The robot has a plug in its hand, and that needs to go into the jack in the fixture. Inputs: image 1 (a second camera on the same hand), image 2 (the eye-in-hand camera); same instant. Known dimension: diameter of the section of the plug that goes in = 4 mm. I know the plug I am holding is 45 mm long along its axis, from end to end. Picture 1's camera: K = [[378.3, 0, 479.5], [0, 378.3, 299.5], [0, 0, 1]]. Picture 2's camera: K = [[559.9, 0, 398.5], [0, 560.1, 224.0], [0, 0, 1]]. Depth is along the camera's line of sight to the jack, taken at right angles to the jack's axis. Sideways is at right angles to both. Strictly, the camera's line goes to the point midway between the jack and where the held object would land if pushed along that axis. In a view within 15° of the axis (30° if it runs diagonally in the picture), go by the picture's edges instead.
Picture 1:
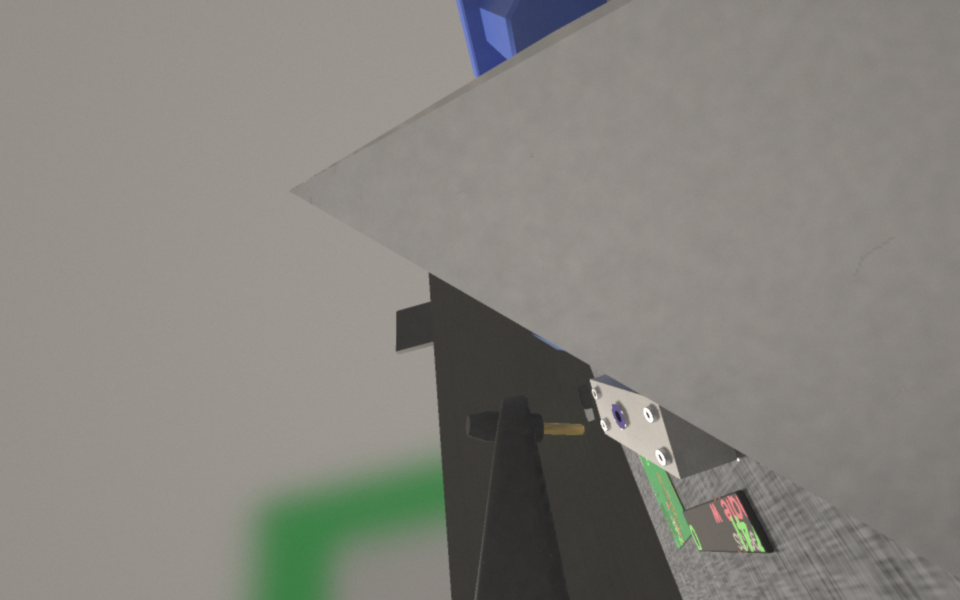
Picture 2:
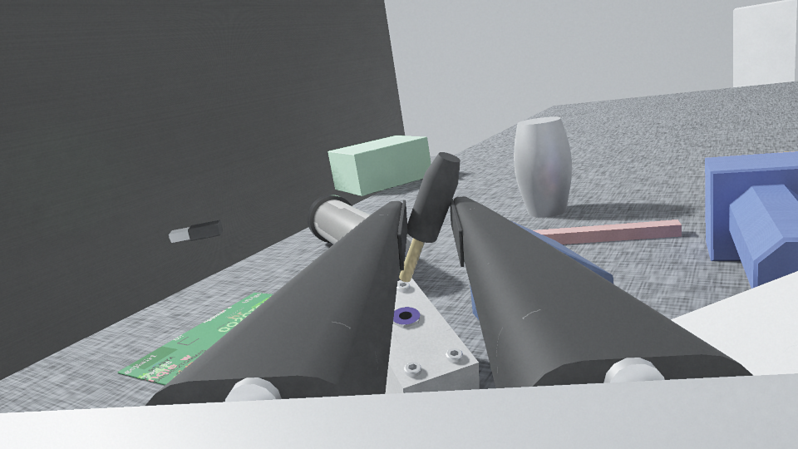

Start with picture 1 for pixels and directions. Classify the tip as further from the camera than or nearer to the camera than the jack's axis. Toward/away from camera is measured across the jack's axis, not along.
nearer
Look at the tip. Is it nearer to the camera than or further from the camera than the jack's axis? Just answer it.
nearer
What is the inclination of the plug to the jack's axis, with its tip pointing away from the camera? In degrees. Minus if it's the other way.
14
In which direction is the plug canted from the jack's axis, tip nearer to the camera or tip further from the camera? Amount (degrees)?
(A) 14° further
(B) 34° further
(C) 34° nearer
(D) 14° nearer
A
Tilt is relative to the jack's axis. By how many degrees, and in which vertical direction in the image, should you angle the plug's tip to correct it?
17° up
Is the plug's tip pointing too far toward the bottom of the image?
Yes
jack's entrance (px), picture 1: (618, 416)
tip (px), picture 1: (582, 429)
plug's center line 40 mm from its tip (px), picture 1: (480, 425)
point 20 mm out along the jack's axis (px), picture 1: (570, 431)
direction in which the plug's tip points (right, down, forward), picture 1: [0.97, 0.11, 0.22]
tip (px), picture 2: (404, 279)
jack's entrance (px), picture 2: (405, 315)
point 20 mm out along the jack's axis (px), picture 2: (400, 266)
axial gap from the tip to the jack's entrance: 16 mm
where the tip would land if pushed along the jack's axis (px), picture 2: (408, 319)
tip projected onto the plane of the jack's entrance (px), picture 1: (621, 417)
